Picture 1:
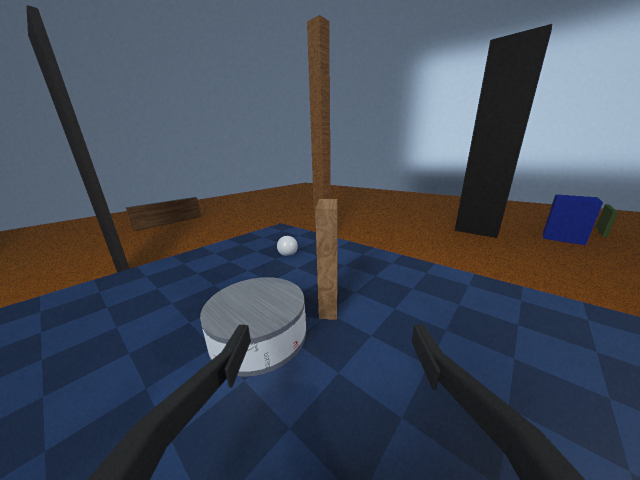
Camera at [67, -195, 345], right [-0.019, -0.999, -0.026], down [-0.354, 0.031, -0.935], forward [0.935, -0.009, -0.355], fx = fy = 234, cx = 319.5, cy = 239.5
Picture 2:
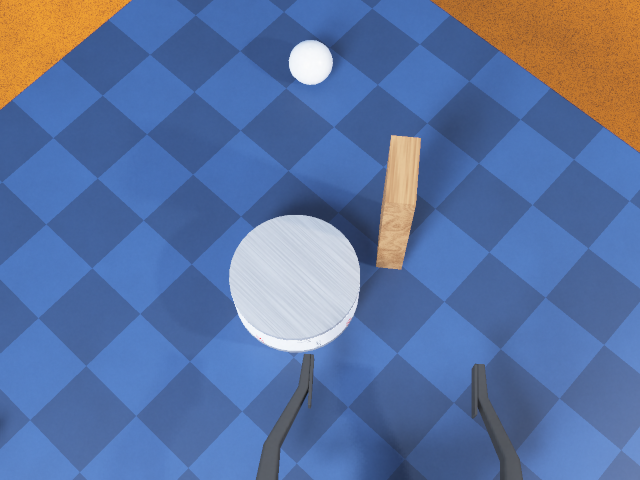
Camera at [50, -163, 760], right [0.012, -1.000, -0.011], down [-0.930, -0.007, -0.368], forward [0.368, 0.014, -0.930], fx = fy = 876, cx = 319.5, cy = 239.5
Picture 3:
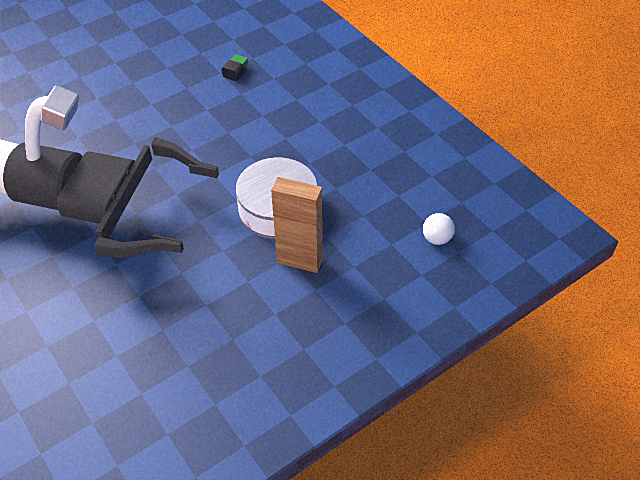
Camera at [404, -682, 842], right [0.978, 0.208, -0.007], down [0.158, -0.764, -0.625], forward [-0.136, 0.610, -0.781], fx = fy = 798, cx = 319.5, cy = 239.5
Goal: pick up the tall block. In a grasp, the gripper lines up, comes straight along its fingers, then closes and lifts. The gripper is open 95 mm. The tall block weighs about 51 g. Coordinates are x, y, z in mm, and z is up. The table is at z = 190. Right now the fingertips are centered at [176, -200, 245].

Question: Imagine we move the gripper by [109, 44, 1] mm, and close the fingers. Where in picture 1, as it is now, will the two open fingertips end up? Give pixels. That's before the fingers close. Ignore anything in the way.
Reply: [234, 256] and [326, 255]

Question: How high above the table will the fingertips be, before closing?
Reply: 57 mm

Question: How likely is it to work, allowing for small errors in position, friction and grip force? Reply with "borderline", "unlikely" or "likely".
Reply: unlikely

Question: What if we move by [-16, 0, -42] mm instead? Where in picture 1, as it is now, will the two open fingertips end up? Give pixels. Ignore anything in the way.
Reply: [252, 409] and [415, 411]

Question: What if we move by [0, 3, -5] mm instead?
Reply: [246, 339] and [406, 340]

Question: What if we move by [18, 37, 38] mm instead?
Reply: [187, 263] and [345, 262]
